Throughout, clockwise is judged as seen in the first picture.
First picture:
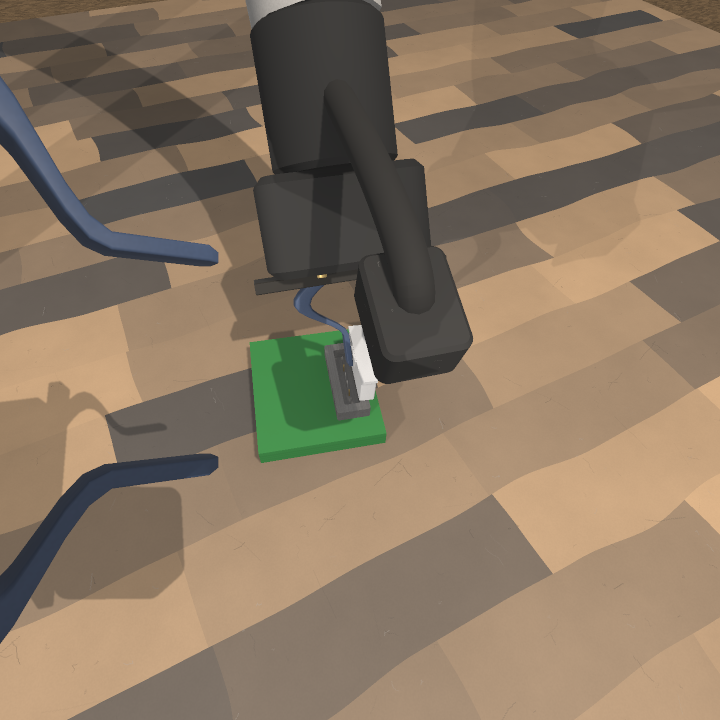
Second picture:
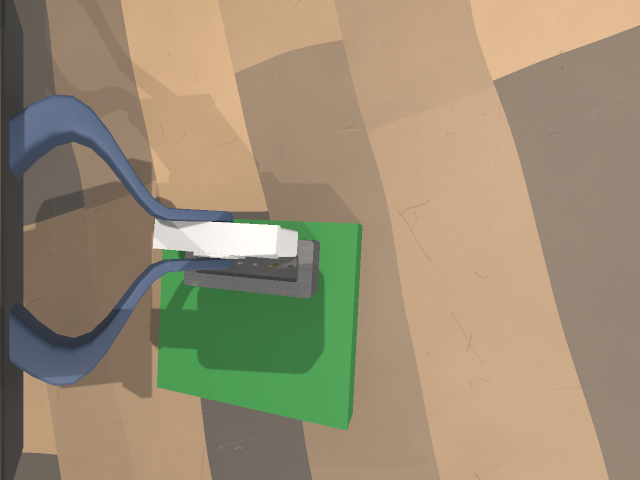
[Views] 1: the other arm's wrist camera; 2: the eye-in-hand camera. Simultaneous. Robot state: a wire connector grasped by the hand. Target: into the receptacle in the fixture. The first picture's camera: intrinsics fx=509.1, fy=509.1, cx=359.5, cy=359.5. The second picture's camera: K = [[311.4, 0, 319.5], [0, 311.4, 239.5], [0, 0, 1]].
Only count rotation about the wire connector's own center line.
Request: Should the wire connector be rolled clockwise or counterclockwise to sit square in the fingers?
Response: counterclockwise
